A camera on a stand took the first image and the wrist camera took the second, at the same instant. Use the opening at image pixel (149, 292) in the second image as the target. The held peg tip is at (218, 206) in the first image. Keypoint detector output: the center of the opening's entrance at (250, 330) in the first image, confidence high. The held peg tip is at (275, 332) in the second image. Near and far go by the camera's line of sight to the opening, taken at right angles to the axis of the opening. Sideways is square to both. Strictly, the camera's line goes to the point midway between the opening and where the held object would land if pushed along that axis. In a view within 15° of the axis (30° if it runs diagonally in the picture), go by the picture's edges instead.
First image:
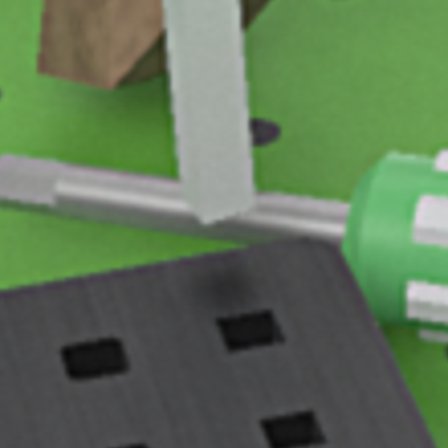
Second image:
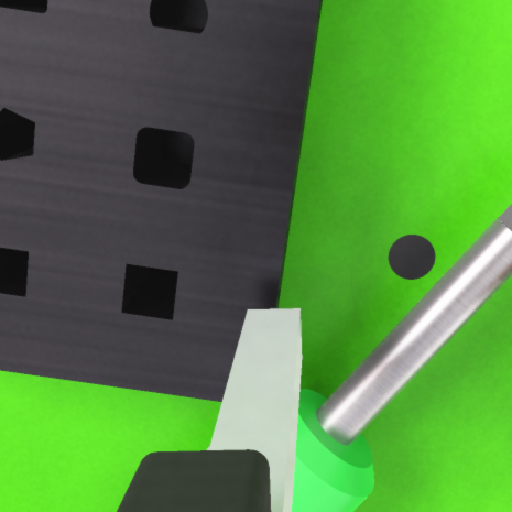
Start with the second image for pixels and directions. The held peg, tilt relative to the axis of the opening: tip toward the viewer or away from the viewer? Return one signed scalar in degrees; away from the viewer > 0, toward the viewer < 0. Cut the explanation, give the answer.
1
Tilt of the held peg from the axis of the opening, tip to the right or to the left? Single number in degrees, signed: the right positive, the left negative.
0
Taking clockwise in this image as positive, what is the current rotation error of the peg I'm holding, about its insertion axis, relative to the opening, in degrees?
-10°
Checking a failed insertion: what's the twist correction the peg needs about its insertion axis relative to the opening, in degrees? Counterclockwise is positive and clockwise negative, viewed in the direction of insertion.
-10°
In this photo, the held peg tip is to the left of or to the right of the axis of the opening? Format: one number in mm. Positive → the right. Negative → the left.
18.0
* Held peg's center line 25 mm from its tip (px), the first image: (203, 34)
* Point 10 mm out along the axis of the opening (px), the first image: (246, 263)
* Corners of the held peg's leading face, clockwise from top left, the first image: (187, 201), (231, 188), (250, 211), (206, 225)
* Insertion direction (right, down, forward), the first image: [0.06, 0.82, 0.57]
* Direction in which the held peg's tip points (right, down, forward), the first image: [0.08, 0.82, 0.56]
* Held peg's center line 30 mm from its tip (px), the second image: (257, 442)
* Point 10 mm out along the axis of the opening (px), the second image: (132, 317)
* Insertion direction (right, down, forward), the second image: [0.01, -0.24, 0.97]
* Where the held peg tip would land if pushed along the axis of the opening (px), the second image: (278, 316)
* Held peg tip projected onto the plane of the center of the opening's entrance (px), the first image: (221, 247)
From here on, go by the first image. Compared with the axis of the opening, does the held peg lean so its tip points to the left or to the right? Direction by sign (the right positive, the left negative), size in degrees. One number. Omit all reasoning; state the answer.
1
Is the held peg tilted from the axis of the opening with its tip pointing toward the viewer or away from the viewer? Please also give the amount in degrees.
0°
